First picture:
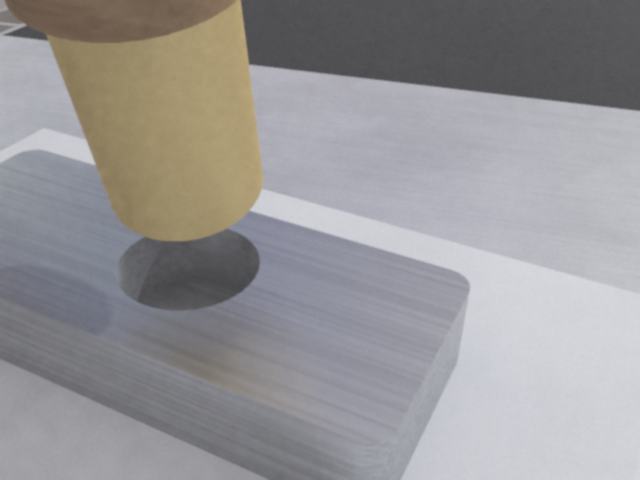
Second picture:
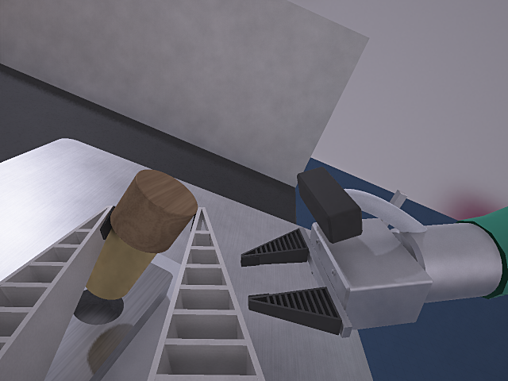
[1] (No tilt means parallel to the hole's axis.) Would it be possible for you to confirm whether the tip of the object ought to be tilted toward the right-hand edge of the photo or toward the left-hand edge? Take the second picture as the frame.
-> It ought to be tilted toward the right-hand edge.
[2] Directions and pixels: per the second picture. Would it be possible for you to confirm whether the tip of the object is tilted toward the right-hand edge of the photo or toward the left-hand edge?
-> It is tilted toward the left-hand edge.
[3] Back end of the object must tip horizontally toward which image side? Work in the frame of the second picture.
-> Left
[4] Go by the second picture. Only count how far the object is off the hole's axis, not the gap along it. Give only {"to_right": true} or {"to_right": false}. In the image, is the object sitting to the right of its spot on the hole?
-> {"to_right": true}
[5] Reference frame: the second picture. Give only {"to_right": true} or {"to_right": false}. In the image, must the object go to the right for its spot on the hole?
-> {"to_right": false}
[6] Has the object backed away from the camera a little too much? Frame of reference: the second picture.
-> Yes
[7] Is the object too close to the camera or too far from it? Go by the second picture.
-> Too far
